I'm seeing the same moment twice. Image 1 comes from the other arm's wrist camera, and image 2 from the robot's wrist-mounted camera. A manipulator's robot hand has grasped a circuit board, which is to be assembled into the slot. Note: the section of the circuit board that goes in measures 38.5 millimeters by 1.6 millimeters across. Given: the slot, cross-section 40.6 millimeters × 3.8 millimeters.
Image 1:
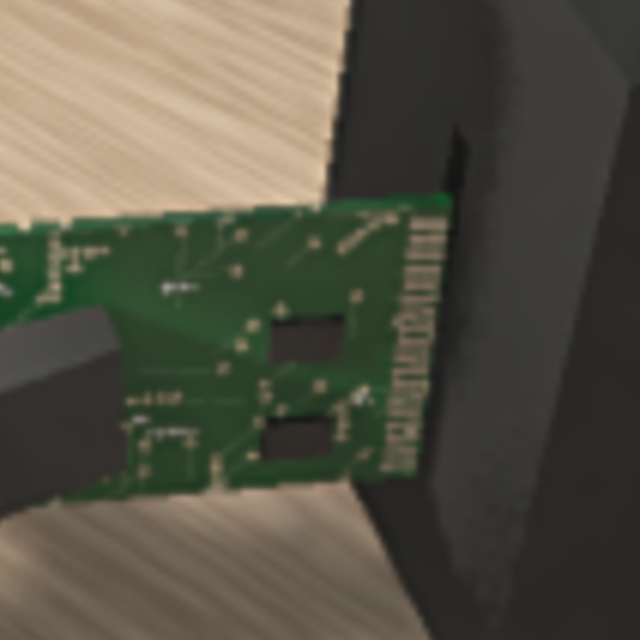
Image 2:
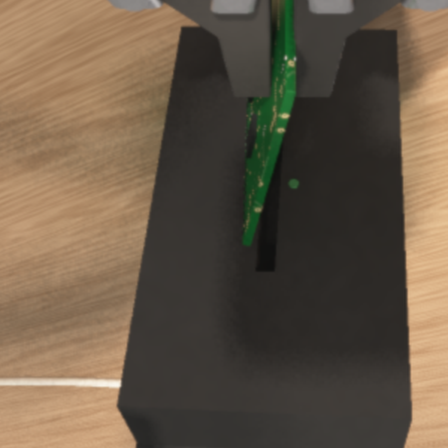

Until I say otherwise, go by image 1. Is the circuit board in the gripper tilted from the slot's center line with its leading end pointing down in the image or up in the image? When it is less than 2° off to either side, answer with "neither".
down
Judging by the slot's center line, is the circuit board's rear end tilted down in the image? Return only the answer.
no
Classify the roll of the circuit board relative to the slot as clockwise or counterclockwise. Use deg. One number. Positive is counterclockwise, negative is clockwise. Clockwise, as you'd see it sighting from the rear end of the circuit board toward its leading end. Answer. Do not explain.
3.1
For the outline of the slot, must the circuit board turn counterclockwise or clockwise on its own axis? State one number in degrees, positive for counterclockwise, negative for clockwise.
-3.1
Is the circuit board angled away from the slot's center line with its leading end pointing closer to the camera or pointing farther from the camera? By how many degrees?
closer, 8.5°
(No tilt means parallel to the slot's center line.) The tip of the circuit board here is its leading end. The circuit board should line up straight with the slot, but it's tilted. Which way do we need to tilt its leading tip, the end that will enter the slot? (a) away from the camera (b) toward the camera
a
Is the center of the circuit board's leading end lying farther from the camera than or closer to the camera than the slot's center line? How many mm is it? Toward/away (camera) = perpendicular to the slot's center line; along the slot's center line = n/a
closer, 1 mm
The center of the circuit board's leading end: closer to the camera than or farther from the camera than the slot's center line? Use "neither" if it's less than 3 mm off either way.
neither
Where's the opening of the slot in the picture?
(435, 282)
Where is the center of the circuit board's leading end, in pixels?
(432, 341)
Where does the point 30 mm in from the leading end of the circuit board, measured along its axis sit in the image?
(143, 362)
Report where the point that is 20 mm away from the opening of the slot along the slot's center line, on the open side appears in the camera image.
(256, 321)
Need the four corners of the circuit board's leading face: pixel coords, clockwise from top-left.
(449, 194), (453, 204), (416, 475), (413, 464)
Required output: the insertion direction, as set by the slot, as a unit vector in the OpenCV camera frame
[0.94, -0.16, 0.29]
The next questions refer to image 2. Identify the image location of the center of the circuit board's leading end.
(248, 164)
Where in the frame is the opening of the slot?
(271, 183)
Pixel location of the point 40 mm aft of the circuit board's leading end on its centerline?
(281, 34)
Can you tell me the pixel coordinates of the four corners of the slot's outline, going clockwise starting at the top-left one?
(268, 106), (285, 107), (274, 272), (255, 271)
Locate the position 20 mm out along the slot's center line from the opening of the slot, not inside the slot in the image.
(267, 126)
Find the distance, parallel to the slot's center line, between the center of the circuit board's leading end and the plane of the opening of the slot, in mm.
2 mm
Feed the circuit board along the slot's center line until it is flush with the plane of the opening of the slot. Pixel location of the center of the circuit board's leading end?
(249, 170)
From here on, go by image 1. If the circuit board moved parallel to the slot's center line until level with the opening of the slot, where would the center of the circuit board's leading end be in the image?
(451, 336)
